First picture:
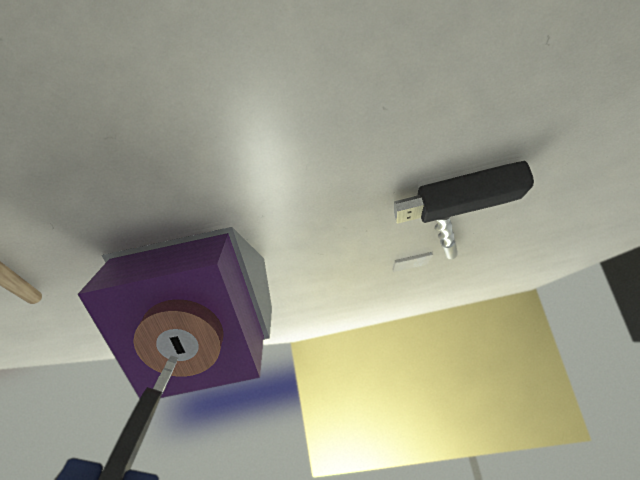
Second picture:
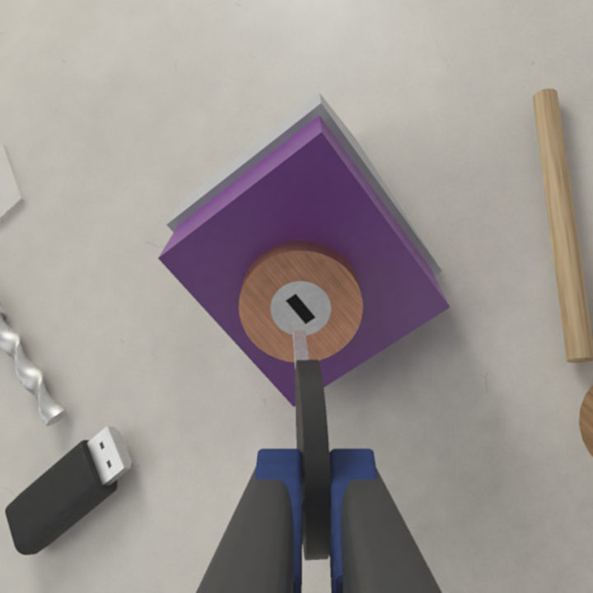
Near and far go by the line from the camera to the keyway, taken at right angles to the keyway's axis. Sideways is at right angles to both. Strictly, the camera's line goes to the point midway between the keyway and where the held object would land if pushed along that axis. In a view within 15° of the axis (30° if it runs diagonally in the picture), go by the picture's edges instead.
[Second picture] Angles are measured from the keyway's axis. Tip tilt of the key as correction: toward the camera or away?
As correction, the tip should be tilted 5.1° away from the camera.

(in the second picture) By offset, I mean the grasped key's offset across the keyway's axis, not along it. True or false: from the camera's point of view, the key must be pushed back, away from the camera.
False

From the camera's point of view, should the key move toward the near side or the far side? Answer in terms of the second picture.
Toward the near side.

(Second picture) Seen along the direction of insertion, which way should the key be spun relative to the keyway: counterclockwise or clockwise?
It should be spun counterclockwise.

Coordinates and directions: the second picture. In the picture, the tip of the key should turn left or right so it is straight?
right
